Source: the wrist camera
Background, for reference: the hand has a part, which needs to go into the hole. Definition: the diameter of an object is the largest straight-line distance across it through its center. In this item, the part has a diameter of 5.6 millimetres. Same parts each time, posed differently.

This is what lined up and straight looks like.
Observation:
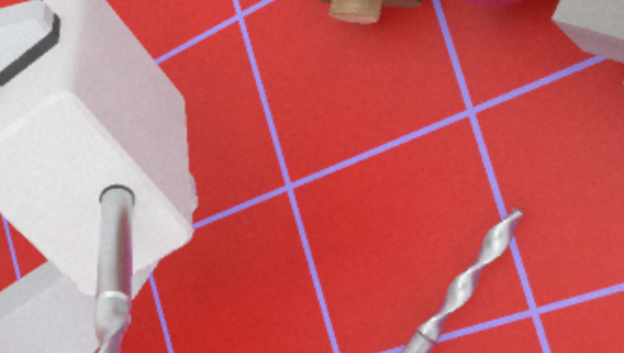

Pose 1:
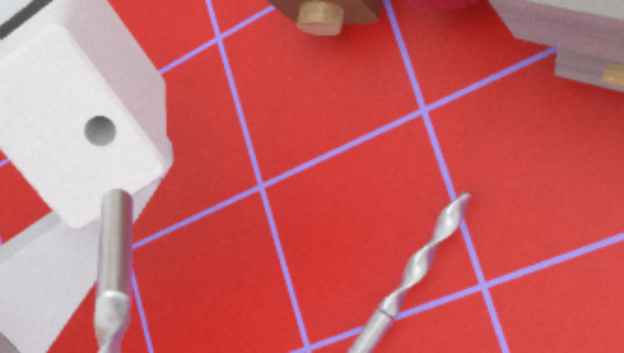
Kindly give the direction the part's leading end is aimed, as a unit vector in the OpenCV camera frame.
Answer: [0.01, -0.66, 0.75]

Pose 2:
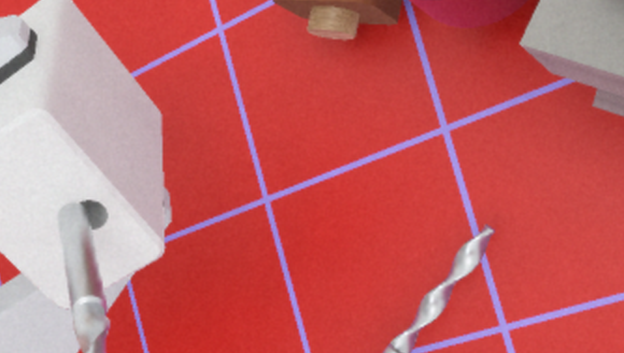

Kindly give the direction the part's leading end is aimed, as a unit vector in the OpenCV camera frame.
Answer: [-0.14, -0.61, 0.78]
